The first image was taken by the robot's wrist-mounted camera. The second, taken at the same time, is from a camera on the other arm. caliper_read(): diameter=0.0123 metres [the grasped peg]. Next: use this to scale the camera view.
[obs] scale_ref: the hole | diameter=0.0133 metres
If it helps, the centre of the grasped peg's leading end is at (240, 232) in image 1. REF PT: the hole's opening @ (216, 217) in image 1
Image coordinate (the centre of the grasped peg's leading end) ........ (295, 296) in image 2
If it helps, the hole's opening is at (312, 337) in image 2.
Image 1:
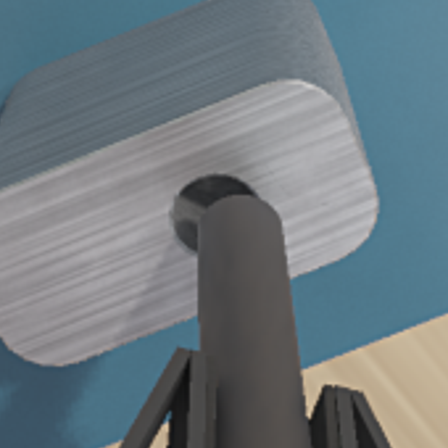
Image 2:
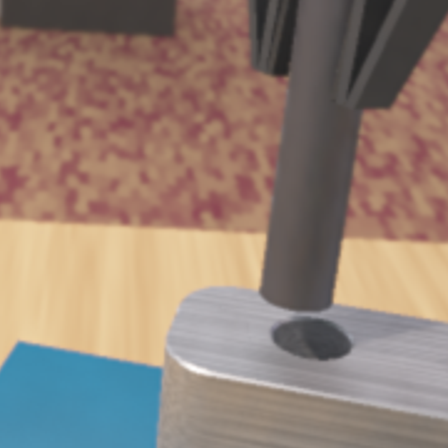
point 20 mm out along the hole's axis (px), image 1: (218, 291)
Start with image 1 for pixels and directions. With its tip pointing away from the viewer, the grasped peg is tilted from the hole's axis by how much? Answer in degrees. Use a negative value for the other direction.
-4
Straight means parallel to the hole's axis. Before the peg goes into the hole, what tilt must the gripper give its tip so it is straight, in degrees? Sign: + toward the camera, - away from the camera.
-4°
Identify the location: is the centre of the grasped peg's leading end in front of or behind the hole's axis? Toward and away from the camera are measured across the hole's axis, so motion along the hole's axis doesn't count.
in front
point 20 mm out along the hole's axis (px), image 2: (326, 228)
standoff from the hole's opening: 7.1 mm
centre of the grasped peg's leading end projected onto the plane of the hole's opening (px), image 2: (291, 333)
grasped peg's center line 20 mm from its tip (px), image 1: (246, 321)
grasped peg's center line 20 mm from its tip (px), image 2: (312, 182)
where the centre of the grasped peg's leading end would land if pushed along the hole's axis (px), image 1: (238, 209)
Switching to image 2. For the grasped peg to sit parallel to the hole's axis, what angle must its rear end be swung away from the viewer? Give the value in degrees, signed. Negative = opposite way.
-4
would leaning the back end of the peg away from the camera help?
no
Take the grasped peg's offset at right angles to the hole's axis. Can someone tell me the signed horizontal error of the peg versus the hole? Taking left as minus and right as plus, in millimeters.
-3.5 mm
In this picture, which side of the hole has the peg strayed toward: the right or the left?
It has strayed toward the left.
